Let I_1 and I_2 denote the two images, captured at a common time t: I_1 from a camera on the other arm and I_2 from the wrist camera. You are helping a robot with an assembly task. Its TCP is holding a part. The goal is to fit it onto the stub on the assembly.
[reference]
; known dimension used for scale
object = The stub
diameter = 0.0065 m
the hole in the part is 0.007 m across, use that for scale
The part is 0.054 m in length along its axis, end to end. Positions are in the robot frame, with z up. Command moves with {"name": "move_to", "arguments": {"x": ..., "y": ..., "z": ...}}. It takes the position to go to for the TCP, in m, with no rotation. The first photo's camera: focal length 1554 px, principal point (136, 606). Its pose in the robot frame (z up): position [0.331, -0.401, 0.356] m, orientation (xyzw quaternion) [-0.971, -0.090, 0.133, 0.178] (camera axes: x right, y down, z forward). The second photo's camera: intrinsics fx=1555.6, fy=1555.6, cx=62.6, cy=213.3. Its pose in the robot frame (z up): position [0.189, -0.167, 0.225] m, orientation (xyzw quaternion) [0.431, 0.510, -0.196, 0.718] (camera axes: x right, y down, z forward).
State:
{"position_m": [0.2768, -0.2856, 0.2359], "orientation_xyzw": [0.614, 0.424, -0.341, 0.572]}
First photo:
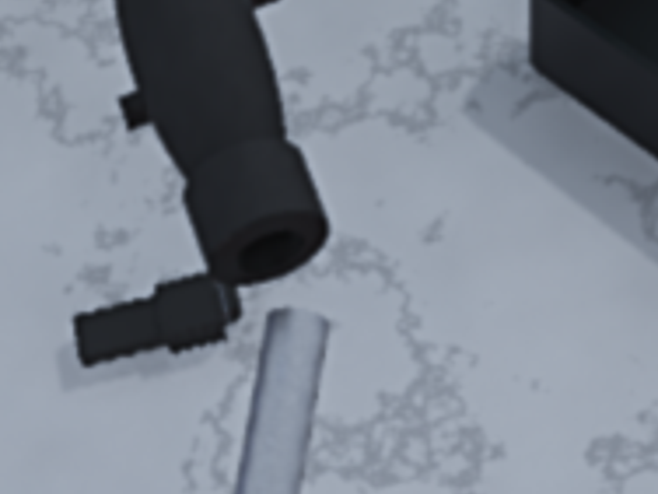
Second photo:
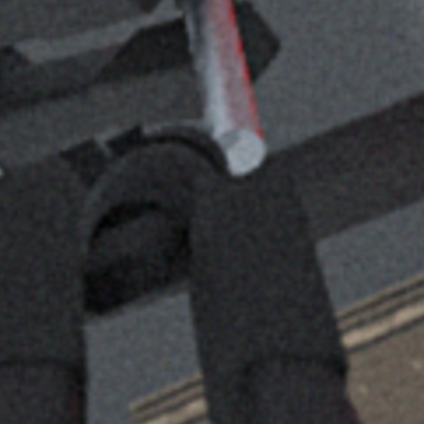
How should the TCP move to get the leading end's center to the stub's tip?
{"name": "move_to", "arguments": {"x": 0.2791, "y": -0.2884, "z": 0.2283}}
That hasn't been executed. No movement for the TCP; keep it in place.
{"name": "move_to", "arguments": {"x": 0.2768, "y": -0.2856, "z": 0.2359}}
